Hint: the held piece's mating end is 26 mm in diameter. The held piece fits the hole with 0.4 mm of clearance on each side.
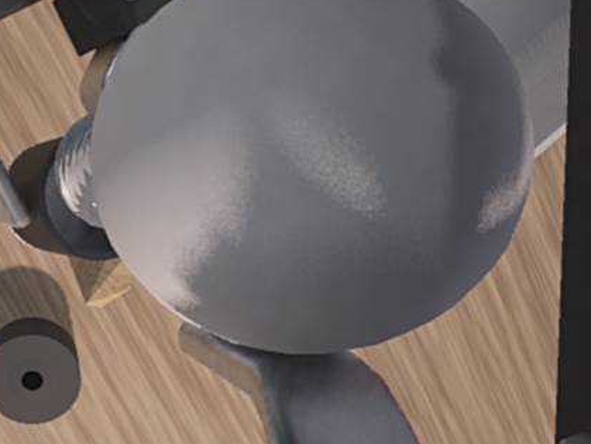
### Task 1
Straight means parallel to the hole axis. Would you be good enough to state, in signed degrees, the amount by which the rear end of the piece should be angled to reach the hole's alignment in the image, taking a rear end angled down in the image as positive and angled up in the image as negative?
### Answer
-2°

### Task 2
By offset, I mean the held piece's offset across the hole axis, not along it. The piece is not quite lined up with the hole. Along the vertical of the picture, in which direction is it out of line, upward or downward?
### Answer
Upward

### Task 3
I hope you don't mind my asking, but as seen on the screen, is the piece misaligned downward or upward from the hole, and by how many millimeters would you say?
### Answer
Upward, 5.5 mm

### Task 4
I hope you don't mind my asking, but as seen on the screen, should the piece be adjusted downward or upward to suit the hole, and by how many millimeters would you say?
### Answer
Downward, 5.5 mm

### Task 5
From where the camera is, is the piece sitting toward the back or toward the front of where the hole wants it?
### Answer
front

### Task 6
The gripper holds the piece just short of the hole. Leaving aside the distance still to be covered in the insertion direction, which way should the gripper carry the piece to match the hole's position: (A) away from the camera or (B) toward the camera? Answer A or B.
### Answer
A

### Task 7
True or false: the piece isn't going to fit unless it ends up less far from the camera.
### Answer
False

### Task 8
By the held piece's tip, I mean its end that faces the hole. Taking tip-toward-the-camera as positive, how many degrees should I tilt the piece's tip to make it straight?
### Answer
6 degrees
